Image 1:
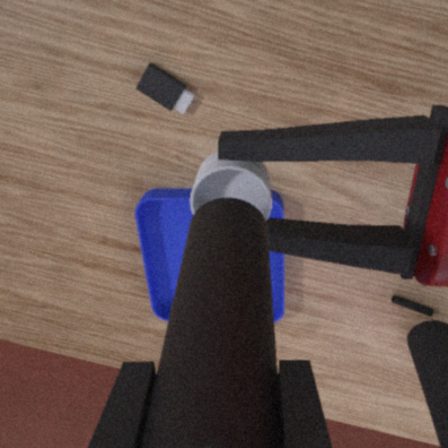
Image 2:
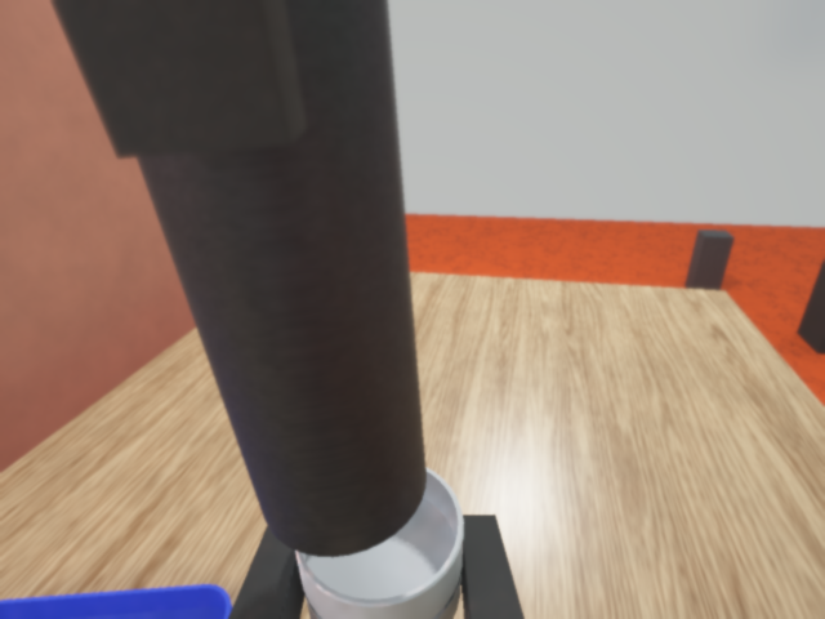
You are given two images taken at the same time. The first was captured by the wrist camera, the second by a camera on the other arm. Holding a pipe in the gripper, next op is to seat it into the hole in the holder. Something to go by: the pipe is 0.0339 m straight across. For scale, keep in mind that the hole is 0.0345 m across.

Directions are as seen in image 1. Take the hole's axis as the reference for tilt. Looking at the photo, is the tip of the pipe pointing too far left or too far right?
It's pointing too far left.
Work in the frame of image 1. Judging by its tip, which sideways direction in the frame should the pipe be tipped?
Right
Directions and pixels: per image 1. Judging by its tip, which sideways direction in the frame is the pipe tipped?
Left
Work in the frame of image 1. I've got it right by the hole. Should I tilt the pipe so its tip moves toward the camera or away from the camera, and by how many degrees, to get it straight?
Tip away from the camera, 3°
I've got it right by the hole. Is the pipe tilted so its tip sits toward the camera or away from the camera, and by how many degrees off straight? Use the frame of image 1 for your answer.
Tip toward the camera, 3°
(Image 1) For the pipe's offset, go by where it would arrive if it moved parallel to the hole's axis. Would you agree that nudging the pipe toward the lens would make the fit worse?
No
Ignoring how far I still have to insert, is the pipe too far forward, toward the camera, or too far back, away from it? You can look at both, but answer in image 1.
It's too far back.
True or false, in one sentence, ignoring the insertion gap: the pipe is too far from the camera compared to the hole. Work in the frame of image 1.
True, it is too far from the camera.
